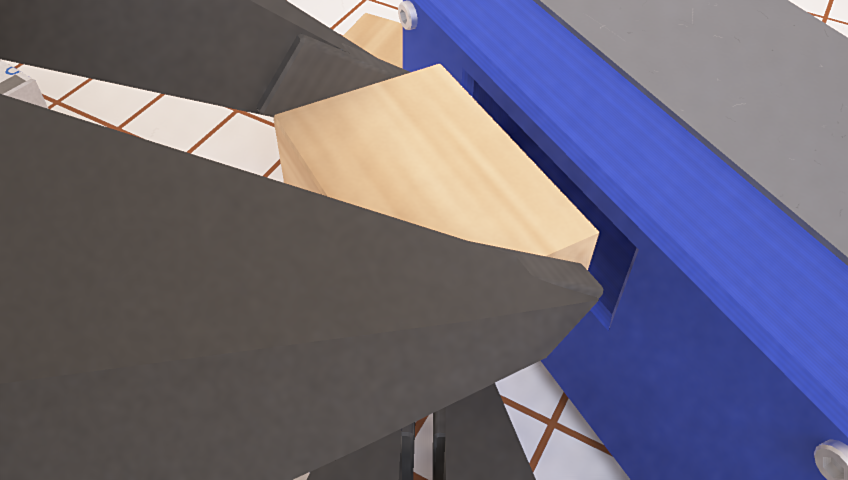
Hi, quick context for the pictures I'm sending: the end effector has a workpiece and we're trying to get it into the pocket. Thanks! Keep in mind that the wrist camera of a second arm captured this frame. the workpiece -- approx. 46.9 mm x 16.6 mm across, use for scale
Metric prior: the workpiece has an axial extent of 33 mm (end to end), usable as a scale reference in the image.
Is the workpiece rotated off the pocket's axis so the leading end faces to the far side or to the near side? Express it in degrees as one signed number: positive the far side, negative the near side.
0
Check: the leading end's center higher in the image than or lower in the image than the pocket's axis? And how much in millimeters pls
higher, 4.7 mm
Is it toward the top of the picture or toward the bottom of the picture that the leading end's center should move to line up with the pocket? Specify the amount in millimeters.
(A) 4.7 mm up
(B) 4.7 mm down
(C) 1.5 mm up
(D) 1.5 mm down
B
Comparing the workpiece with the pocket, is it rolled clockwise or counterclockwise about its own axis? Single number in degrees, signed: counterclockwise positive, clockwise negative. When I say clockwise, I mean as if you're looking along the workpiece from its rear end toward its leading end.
0
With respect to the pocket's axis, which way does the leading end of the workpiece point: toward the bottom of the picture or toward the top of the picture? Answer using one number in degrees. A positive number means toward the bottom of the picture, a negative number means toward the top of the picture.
0
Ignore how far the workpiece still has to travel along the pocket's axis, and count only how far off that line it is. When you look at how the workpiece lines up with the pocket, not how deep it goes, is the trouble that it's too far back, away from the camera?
No
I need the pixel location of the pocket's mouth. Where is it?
[531, 193]
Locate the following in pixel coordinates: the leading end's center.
[507, 174]
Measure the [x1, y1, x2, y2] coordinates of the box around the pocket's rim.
[461, 80, 628, 318]
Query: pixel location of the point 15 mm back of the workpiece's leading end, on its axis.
[431, 203]
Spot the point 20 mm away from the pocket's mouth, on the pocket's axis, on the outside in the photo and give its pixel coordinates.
[438, 230]
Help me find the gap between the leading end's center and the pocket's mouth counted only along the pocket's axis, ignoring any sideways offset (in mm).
6.7 mm
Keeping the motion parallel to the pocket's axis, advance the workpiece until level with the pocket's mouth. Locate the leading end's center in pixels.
[539, 162]
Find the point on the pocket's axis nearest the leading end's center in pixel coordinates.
[501, 205]
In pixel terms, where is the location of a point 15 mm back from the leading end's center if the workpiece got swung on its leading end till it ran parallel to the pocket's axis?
[431, 203]
